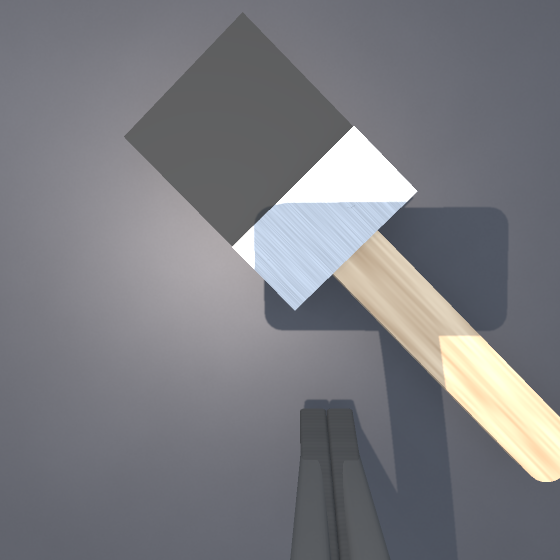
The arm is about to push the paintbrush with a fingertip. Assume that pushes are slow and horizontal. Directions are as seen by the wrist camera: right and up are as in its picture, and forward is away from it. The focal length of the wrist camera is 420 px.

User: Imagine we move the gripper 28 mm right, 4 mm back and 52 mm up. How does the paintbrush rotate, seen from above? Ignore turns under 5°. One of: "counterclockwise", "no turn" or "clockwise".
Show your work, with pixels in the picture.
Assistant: The push goes from [325, 417] to [420, 246].
In the picture, it goes mostly up.
The center of mass is at [338, 238].
The push's line passes right of the center of mass.
Pushing up, right of the center of mass, turns it counterclockwise.
Answer: counterclockwise

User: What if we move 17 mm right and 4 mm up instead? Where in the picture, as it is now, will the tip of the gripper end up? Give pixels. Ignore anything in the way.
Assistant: [380, 403]
